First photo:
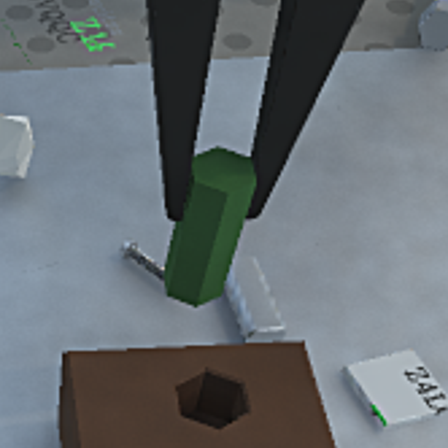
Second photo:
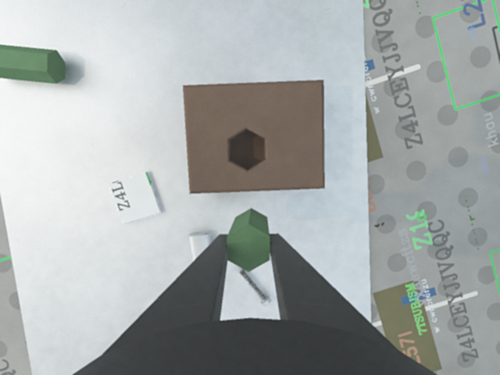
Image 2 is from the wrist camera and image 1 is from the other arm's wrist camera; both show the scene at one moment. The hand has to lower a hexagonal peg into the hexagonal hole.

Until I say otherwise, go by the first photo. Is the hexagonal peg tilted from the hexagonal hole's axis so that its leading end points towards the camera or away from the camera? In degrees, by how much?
away, 1°

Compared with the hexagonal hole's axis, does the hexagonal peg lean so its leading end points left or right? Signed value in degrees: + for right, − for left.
-3

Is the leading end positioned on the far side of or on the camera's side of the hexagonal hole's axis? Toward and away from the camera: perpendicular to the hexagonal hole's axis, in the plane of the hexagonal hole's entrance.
far side

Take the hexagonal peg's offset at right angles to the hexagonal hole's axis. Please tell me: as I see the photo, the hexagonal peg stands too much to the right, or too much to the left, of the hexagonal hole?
Too much to the left

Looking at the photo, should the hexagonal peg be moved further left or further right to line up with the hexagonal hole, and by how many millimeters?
Further right, 14.2 mm
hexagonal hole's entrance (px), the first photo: (211, 397)
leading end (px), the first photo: (192, 284)
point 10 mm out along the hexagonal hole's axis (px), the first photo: (218, 374)
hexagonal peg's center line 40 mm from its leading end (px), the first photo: (221, 175)
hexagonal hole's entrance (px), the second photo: (247, 149)
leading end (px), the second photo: (251, 226)
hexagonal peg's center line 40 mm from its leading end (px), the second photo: (248, 246)
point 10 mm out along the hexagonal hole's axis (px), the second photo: (247, 149)
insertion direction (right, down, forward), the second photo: [0.00, -0.12, 0.99]
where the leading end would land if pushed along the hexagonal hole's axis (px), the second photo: (251, 223)
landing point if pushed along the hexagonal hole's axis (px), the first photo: (188, 301)

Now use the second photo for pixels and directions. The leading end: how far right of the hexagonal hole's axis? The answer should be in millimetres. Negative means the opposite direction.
2.3
